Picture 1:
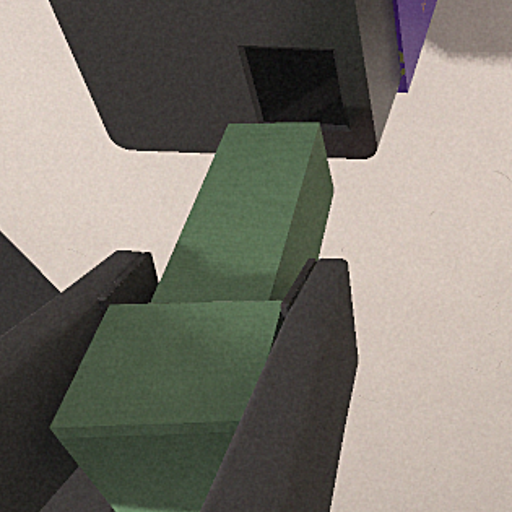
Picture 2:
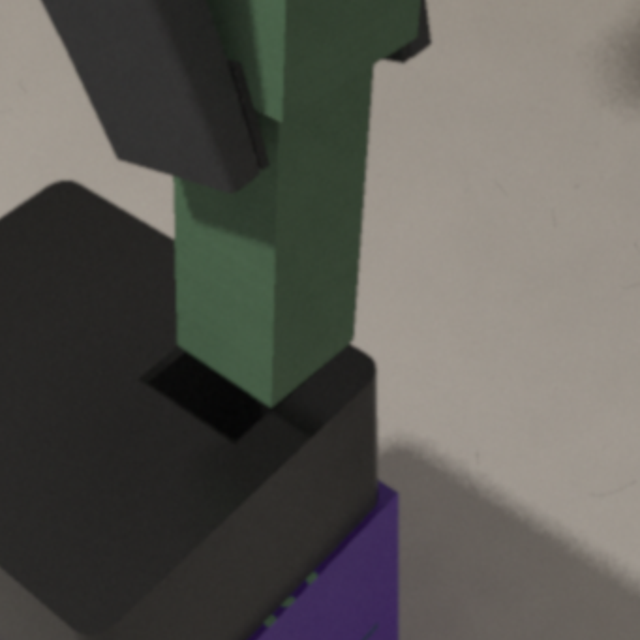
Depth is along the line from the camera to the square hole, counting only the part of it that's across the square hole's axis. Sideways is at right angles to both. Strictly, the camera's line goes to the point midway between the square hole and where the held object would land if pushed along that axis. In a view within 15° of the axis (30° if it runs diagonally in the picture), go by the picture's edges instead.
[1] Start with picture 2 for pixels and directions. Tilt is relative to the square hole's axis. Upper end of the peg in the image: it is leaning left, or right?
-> right
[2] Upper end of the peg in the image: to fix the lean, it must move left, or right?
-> left
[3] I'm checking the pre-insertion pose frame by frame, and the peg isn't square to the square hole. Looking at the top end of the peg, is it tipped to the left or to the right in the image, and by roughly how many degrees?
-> To the right, about 5°
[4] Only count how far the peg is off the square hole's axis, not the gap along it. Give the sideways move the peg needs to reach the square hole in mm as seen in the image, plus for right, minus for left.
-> -5.6 mm
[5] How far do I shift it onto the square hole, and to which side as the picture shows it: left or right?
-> 5.6 mm to the left
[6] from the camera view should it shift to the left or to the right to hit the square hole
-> to the left
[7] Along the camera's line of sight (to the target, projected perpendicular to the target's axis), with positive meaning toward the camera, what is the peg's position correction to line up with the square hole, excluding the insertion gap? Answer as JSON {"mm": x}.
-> {"mm": -7.1}
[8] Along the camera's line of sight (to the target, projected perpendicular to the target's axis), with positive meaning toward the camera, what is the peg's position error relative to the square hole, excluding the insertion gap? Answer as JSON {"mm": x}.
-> {"mm": 7.1}
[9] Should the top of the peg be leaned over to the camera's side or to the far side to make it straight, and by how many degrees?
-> To the camera's side, 2 degrees.
